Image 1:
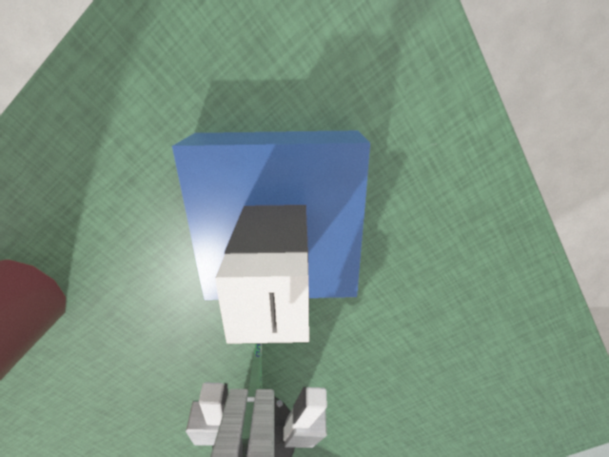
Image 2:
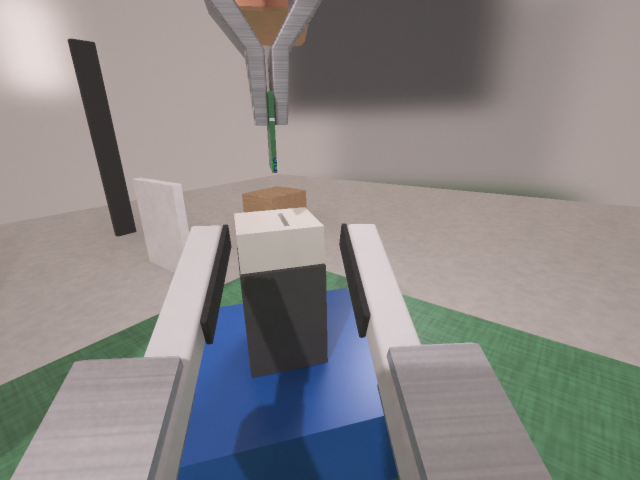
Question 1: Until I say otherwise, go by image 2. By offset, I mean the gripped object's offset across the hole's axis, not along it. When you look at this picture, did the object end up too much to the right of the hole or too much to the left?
left
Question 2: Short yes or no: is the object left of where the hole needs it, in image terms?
Yes
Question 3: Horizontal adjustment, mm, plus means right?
3.3 mm
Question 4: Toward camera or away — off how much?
2.6 mm toward the camera.
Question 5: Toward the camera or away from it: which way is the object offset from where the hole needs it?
Toward
